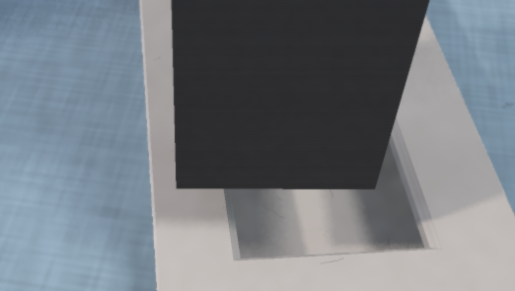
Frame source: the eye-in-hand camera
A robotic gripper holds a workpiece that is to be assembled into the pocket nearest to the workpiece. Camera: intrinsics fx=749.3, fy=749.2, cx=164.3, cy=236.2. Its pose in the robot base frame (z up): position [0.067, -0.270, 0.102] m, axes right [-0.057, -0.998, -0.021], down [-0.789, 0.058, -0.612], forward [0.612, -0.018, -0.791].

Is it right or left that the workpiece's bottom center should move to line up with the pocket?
right

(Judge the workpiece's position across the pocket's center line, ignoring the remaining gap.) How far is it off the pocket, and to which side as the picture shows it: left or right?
8.3 mm to the left

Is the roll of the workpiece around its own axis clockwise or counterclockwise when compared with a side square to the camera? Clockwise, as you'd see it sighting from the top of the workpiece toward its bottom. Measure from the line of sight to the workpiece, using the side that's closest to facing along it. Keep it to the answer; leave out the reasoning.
counterclockwise

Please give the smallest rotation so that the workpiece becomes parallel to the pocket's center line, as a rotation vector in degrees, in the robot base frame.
[0, 0, 0]

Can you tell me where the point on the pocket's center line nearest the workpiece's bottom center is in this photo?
(331, 116)

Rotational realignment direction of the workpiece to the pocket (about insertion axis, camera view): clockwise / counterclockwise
counterclockwise

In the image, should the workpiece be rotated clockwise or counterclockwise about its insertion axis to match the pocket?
counterclockwise

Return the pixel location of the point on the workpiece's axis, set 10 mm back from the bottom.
(275, 63)

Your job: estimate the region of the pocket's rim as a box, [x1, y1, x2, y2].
[221, 111, 432, 253]

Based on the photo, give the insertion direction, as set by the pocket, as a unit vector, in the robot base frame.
[0.00, 0.00, -1.00]

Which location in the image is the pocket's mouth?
(319, 177)

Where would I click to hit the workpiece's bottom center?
(269, 121)

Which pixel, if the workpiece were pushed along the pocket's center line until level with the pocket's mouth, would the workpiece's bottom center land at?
(262, 181)

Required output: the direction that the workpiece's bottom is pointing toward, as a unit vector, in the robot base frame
[0.00, -0.01, -1.00]

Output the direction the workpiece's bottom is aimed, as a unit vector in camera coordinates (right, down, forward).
[0.03, 0.61, 0.79]

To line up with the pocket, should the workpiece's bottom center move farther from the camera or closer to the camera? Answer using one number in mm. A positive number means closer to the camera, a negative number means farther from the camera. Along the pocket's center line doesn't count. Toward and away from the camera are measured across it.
-2.6

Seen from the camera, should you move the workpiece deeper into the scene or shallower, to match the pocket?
Deeper
